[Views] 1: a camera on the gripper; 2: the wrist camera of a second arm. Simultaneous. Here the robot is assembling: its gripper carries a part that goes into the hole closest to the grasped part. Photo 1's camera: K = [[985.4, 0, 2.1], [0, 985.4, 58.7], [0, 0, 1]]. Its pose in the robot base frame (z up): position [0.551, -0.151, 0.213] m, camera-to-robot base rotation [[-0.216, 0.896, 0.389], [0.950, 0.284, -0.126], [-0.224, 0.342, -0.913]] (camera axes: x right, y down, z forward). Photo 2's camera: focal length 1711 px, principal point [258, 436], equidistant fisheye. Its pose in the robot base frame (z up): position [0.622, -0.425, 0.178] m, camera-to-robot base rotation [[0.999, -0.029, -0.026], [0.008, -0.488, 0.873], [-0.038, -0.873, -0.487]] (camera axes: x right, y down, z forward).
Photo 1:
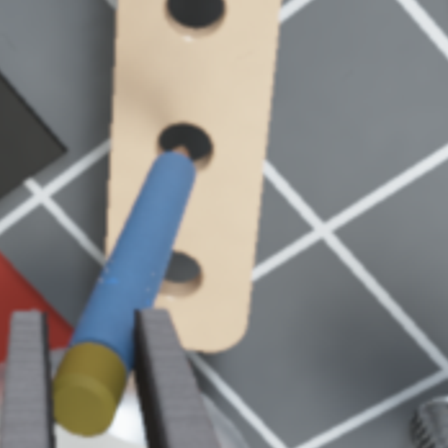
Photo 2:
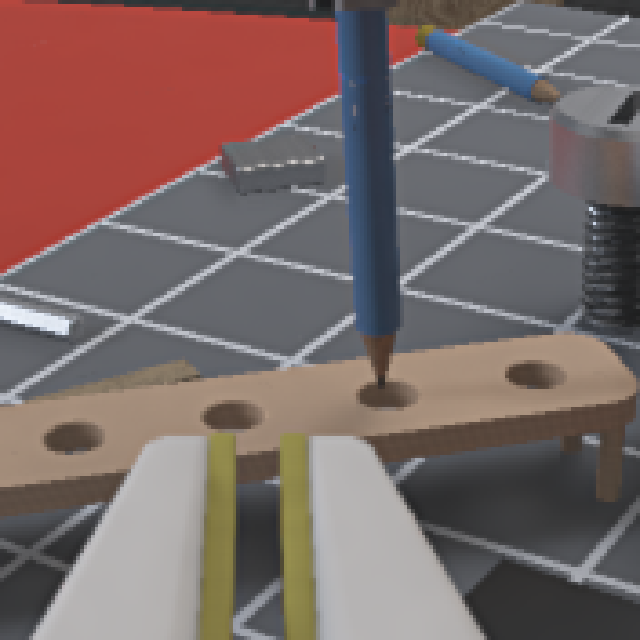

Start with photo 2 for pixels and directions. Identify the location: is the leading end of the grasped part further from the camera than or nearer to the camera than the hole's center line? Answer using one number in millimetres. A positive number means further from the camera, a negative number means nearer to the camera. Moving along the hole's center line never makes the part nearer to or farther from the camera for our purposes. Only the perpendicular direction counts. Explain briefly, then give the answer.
Photo 2: leading end at [381, 387], hole at [388, 394]
Photo 1: leading end at [183, 147], hole at [184, 149]
Let g be the gap along the axis, d the offset away from photo 2's camera, and s the offset to the right in photo 2
s ≈ -1.2 mm
In photo 2 it looks 1.2 mm out along the axis: 0.88 g + 0.47 d = 1.2
In photo 1 it looks -0.2 mm across the axis (right is positive): 0.97 d - 0.23 s = -0.2
Solving: g = 1.6 mm, d = -0.5 mm
Answer: -0.5
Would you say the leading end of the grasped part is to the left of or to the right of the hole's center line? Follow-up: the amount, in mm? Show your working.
Leading end at [381, 387], hole at [388, 394]
Gap along the axis ≈ 1.6 mm
Pushed straight in, it lands at [381, 395]
Its miss has a component of 6.5 px to the left
Scale that way ≈ 5.21 px/mm
Offset = 6.5 / 5.21 = 1.2 mm
Answer: 1.2 mm left
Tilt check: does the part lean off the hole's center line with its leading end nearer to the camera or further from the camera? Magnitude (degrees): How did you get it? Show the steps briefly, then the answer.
Leading end at [381, 387]
50 mm back along its center line: [369, 151]
If it were straight, that would be at [379, 140]
The difference has a component of 9.6 px nearer to the camera
At about 1.88 px/mm, that's 9.6 / 1.88 = 5.1 mm
Its rear end leans asin(5.1 / 50) = 6° that way, so its leading end points further from the camera
Answer: 6° further
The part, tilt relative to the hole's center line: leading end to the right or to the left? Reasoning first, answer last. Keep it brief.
Leading end at [381, 387]
50 mm back along its center line: [369, 151]
If it were straight, that would be at [379, 140]
The difference has a component of 10.2 px to the left
At about 5.64 px/mm, that's 10.2 / 5.64 = 1.8 mm
Its rear end leans asin(1.8 / 50) = 2° that way, so its leading end points to the right
Answer: Right
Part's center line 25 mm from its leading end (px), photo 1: [164, 195]
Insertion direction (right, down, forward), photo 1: [0.22, -0.34, 0.91]
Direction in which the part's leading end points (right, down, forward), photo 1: [0.31, -0.27, 0.91]
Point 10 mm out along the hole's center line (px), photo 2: [388, 347]
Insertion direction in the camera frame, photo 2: [0.04, 0.87, 0.49]
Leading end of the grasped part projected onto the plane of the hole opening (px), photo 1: [184, 143]
